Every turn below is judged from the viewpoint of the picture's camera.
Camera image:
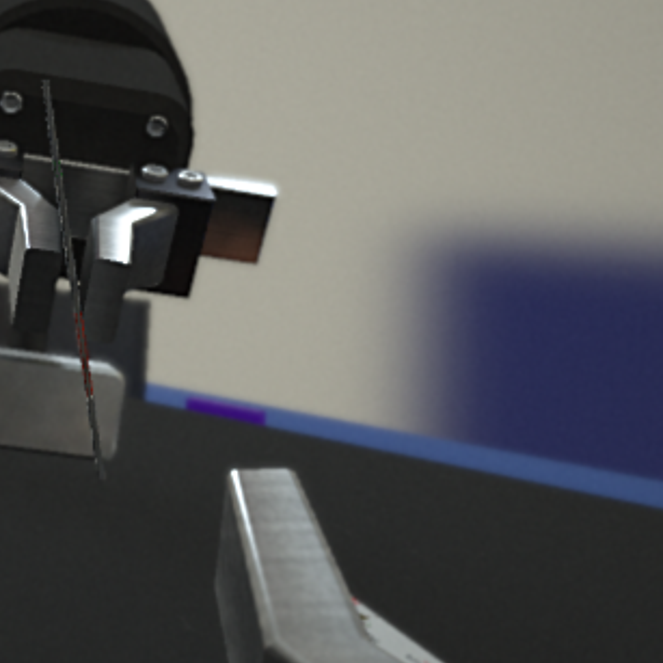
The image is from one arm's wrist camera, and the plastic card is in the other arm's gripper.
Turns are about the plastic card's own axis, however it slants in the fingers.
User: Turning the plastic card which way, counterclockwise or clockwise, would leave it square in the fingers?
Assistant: clockwise
